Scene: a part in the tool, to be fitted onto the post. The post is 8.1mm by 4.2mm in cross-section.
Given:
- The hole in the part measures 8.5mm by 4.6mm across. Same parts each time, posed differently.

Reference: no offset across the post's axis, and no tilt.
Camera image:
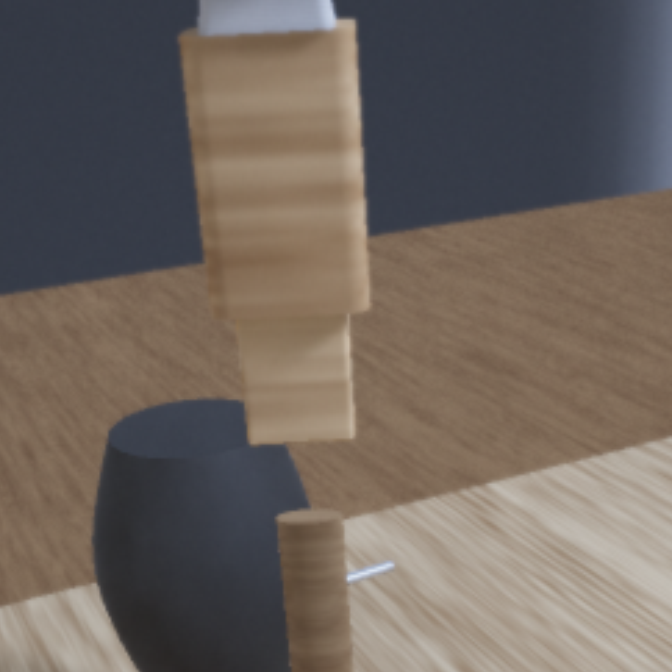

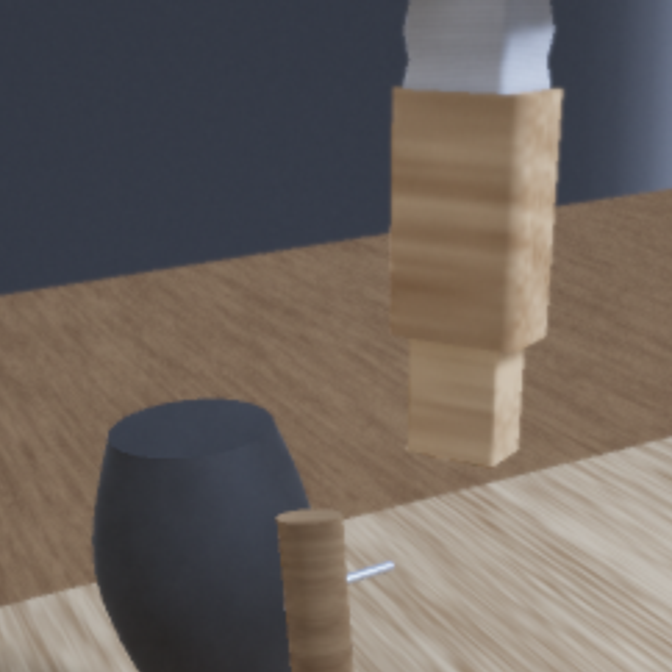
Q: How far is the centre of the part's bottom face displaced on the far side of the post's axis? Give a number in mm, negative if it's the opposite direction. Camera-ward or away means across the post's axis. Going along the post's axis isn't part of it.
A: 11.1

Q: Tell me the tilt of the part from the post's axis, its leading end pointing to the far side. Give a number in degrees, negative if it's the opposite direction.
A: -3

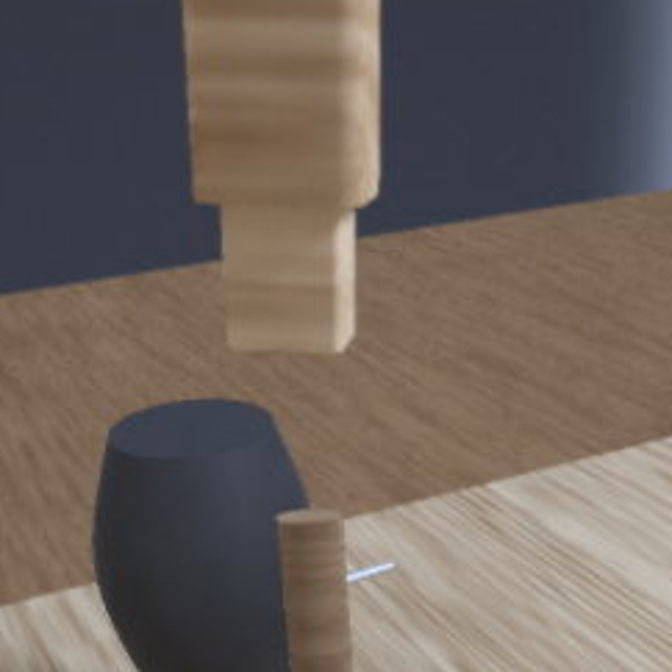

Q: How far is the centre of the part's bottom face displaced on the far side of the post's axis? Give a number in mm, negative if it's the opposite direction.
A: -7.2

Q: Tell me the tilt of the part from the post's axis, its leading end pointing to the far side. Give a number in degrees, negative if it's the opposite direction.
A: -1

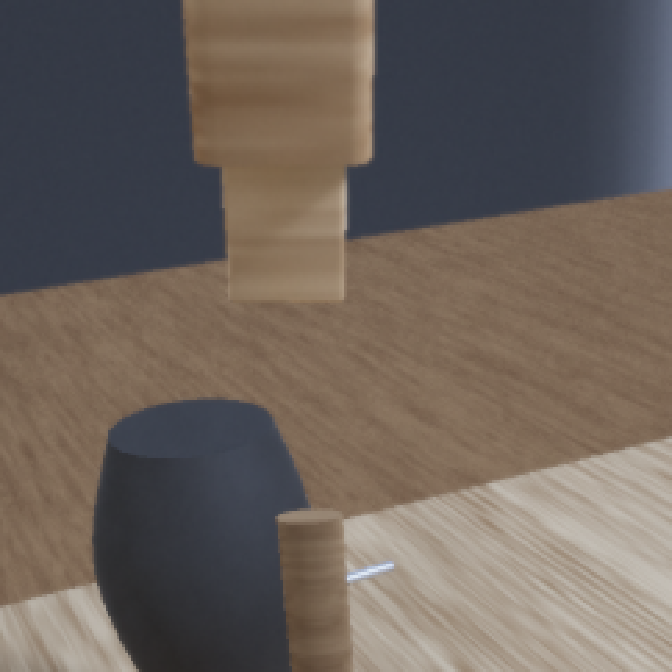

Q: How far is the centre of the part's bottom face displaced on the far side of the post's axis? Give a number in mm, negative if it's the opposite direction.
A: -3.3

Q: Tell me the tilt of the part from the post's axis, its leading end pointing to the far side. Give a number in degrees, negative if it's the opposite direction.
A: 11

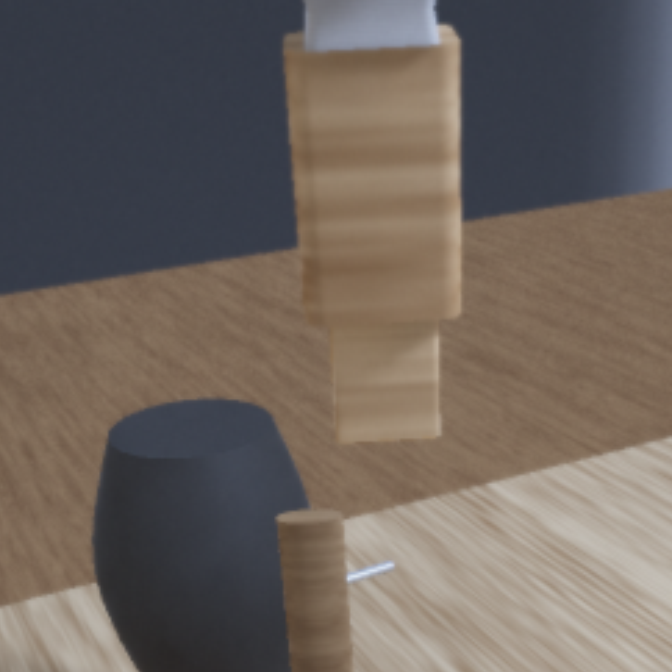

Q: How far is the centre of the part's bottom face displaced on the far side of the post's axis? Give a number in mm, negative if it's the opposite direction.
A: 2.6

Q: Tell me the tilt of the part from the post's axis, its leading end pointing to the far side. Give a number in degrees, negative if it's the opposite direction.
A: 4

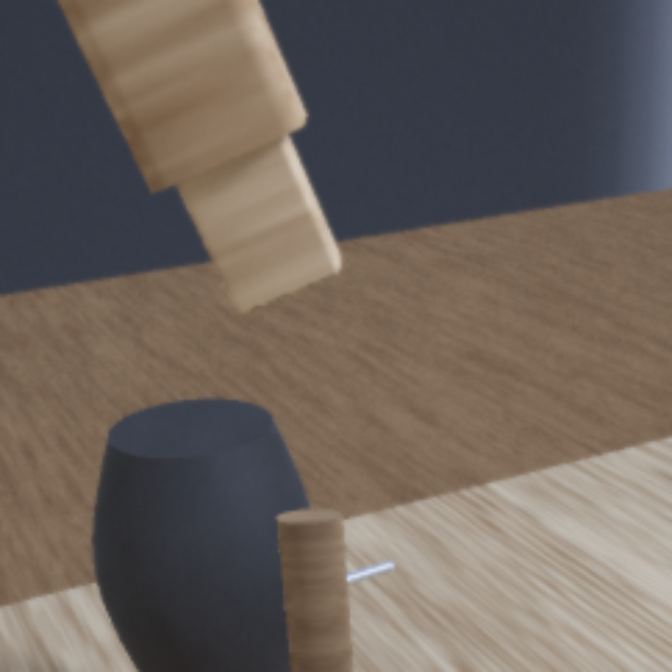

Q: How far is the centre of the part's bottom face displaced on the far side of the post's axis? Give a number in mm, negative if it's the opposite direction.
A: 0.0

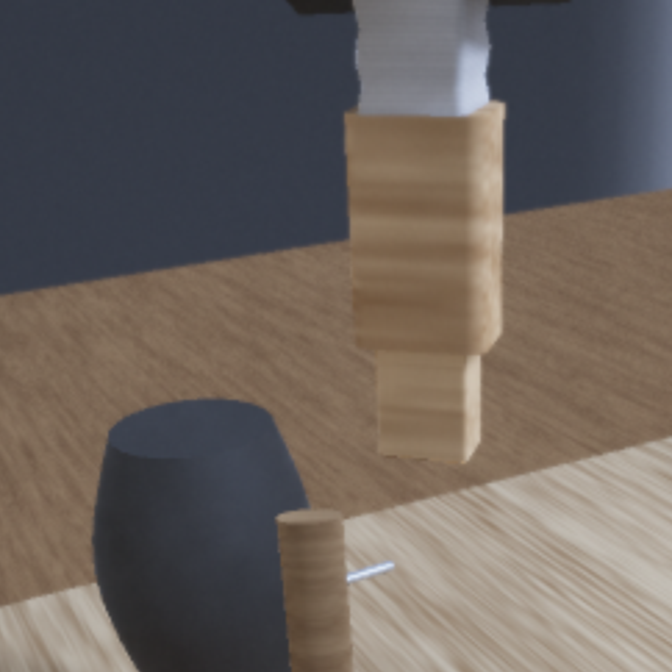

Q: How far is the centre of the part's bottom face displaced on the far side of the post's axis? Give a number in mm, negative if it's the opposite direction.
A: 18.8

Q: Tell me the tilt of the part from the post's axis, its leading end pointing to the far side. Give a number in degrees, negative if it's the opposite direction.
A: 0

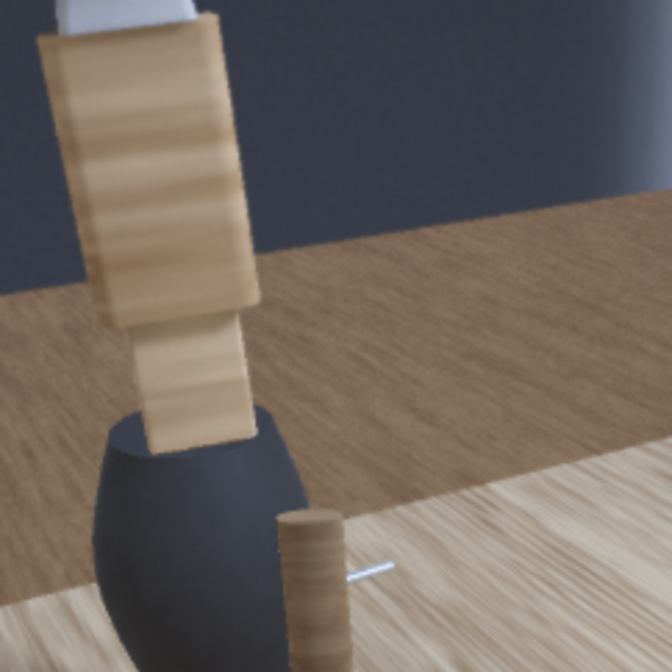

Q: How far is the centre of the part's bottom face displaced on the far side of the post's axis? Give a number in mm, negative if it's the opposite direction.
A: -1.5

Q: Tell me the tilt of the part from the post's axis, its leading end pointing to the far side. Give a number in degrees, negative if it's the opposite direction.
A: -1
